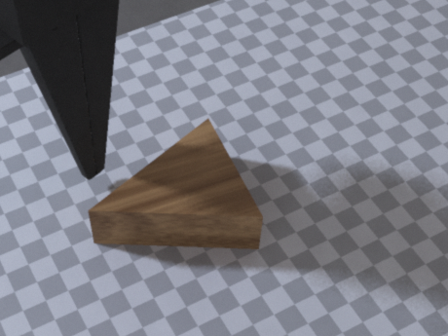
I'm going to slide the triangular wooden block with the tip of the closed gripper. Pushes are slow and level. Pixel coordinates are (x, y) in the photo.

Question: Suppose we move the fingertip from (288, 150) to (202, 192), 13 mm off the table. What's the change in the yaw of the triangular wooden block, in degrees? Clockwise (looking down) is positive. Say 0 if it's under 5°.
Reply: 0
